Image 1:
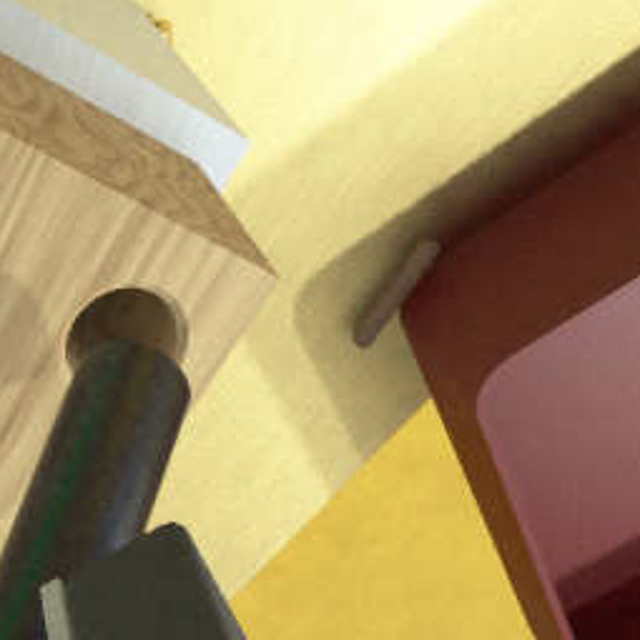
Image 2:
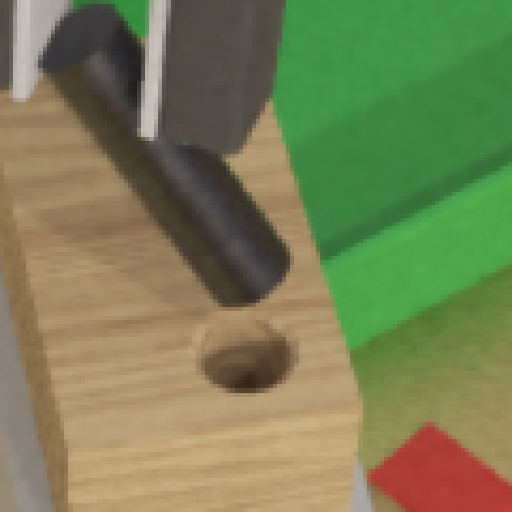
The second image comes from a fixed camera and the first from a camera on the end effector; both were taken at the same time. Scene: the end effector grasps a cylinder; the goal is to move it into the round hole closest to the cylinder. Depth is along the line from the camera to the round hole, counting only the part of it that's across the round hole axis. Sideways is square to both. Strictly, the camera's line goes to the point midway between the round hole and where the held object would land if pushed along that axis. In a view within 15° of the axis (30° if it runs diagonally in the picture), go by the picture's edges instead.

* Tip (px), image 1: (131, 387)
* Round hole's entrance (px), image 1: (123, 348)
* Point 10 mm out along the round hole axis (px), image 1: (139, 384)
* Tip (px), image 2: (251, 274)
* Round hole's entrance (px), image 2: (244, 350)
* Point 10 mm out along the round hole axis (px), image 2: (247, 315)
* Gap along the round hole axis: 16.0 mm
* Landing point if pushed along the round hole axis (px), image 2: (247, 331)
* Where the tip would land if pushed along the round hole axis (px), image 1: (105, 329)

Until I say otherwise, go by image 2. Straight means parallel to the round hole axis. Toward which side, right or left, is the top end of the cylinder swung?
left

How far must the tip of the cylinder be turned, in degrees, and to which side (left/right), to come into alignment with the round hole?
31 degrees, left

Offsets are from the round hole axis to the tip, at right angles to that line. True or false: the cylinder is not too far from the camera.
False

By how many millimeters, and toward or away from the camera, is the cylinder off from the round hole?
4.1 mm away from the camera.

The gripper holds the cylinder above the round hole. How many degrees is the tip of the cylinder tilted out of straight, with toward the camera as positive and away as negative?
+9°

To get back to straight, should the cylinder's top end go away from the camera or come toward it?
Toward

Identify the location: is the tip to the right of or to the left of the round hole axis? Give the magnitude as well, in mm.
Right, 0.3 mm

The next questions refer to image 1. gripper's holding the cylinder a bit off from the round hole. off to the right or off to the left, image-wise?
to the left

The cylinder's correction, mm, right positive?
1.1 mm
